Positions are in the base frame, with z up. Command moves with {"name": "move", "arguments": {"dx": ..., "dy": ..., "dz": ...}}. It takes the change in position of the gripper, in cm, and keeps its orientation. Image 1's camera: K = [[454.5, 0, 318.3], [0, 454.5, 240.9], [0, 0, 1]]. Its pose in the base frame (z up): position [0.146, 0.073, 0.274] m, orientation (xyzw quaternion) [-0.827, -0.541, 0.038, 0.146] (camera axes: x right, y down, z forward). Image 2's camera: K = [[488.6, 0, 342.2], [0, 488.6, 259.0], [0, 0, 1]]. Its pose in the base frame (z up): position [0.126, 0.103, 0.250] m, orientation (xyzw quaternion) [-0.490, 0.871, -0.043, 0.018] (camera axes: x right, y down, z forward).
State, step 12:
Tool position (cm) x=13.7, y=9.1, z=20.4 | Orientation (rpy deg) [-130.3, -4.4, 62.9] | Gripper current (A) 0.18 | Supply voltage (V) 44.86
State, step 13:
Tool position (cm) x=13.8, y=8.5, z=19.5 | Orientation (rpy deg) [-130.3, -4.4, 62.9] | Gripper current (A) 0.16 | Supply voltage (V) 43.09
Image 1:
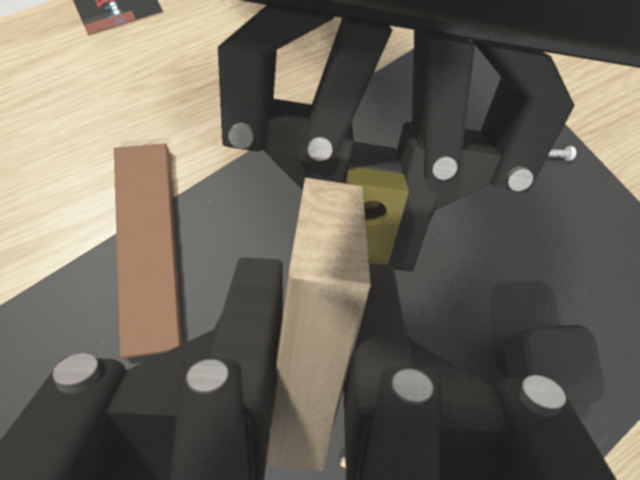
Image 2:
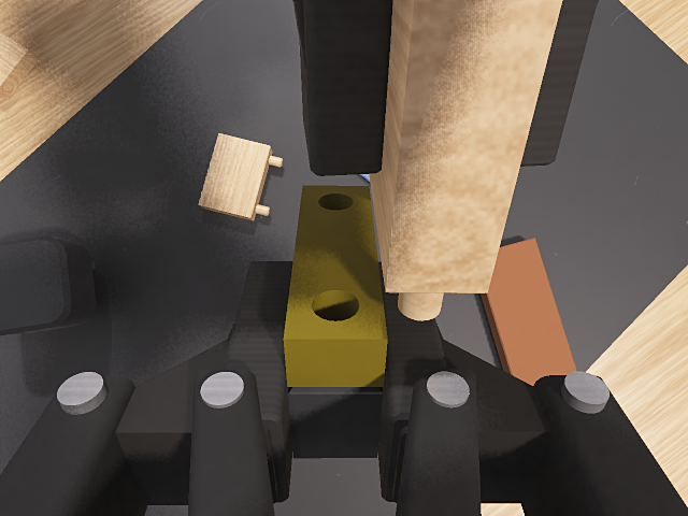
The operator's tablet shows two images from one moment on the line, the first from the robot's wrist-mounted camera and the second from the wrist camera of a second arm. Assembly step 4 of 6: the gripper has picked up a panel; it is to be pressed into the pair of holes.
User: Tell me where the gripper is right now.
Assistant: x=13.8, y=8.5, z=19.5
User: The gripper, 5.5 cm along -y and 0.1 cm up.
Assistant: {"name": "move", "arguments": {"dx": 0.0, "dy": -5.5, "dz": 0.1}}
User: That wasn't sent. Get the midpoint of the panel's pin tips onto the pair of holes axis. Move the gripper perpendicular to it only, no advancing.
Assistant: {"name": "move", "arguments": {"dx": 0.7, "dy": 0.6, "dz": -0.3}}
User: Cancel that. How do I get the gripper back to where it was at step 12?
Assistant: {"name": "move", "arguments": {"dx": -0.1, "dy": 0.6, "dz": 0.9}}
